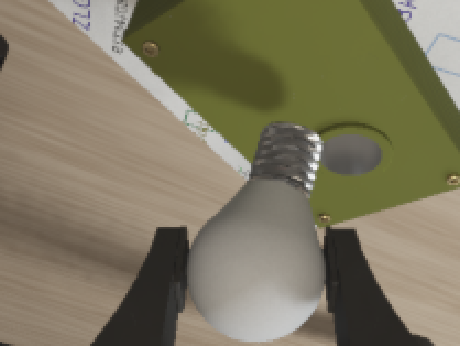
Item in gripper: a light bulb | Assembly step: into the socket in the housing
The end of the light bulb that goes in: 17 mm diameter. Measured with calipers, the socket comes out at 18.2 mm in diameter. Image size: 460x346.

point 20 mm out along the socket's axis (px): (348, 212)
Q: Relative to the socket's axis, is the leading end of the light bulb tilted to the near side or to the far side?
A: near side
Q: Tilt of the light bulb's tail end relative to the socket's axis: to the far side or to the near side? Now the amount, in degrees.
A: 14 degrees to the far side
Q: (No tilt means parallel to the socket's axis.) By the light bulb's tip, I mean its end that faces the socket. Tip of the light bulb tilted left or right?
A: Right
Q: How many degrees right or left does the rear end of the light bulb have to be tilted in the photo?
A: 9° right.
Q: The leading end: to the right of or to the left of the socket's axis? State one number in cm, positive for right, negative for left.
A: -1.6
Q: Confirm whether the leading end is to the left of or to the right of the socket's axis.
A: left
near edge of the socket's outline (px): (352, 134)
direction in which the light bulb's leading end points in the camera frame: [0.26, -0.90, 0.35]
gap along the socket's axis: 0.8 cm
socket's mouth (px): (350, 155)
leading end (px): (292, 137)
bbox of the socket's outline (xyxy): [318, 134, 382, 175]
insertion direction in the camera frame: [0.12, -0.81, 0.58]
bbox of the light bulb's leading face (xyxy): [264, 121, 321, 151]
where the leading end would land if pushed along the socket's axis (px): (294, 114)
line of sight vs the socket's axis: 49 degrees
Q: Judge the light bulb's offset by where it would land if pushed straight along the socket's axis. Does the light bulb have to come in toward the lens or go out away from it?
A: out
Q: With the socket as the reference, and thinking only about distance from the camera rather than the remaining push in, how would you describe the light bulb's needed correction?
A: Further from the camera
